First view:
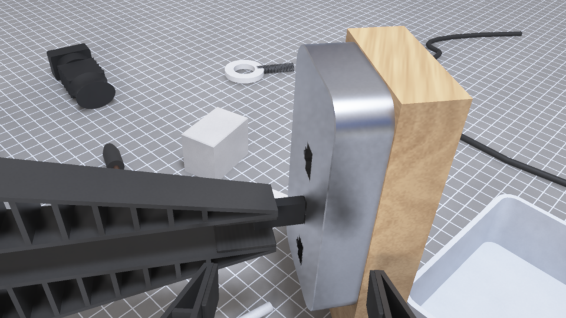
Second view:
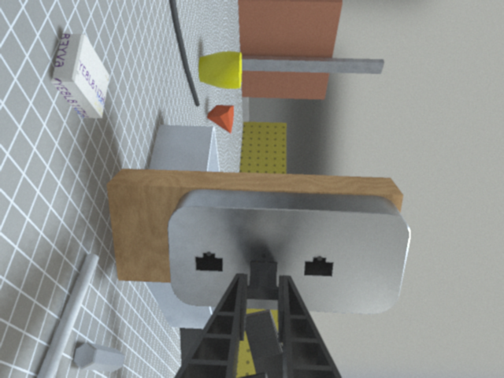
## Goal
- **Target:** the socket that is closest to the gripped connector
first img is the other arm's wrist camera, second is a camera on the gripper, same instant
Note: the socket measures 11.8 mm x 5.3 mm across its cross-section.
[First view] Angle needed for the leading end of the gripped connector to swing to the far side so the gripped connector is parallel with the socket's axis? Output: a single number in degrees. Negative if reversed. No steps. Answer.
0.0
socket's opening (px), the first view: [304, 209]
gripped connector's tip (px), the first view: [303, 209]
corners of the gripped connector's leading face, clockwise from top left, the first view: [303, 195], [306, 203], [304, 223], [301, 215]
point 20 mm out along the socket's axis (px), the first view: [253, 215]
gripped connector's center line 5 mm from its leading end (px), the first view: [291, 211]
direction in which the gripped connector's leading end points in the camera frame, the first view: [0.98, -0.09, 0.18]
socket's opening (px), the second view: [263, 266]
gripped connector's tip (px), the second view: [263, 266]
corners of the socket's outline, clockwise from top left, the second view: [250, 260], [277, 261], [277, 272], [250, 271]
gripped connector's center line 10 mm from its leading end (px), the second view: [263, 280]
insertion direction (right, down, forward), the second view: [0.05, -0.38, 0.93]
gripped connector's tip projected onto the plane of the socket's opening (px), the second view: [263, 266]
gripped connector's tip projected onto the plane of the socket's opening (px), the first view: [304, 209]
